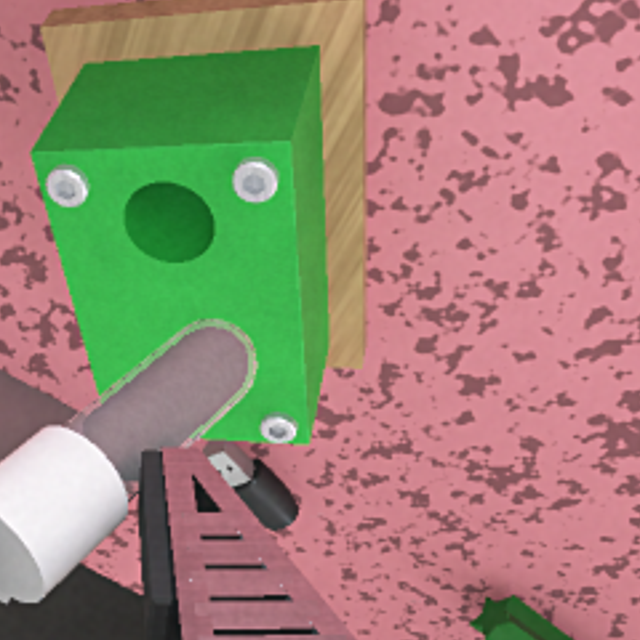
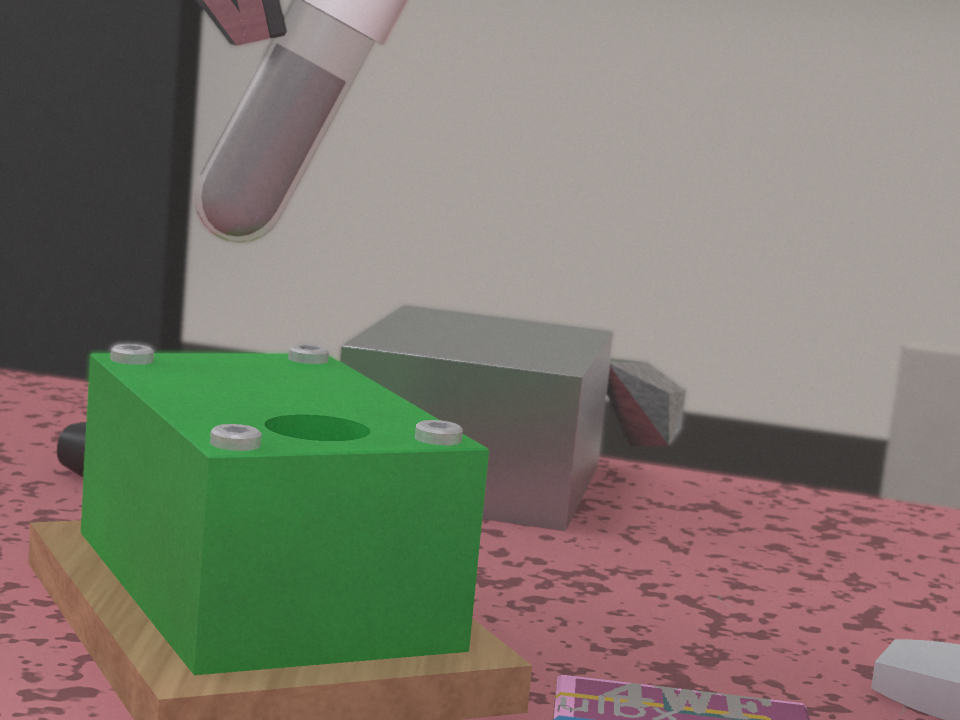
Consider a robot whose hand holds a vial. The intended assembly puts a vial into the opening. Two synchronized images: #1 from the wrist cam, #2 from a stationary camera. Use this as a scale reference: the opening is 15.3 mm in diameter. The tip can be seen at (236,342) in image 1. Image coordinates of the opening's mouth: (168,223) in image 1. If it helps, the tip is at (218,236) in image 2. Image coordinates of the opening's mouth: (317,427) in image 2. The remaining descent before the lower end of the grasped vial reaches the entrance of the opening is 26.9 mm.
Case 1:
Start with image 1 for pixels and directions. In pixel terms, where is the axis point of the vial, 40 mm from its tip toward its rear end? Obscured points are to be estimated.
(45,507)
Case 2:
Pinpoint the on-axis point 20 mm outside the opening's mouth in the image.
(137,300)
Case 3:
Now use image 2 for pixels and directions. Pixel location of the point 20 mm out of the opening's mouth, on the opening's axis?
(328,290)
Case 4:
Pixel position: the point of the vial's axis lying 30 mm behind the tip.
(322,42)
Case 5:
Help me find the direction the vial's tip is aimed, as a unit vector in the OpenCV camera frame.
[-0.48, 0.87, 0.11]
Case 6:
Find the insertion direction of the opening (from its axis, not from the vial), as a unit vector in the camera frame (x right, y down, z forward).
[-0.10, 0.98, 0.19]
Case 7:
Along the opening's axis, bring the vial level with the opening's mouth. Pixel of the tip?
(206,426)
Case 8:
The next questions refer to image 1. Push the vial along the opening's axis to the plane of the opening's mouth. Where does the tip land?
(268,232)
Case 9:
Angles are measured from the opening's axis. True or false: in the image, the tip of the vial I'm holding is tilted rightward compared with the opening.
True
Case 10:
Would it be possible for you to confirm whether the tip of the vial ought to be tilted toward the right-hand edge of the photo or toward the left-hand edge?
It ought to be tilted toward the left-hand edge.
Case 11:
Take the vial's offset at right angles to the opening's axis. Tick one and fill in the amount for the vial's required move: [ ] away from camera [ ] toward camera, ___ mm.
Away from camera, 5 mm
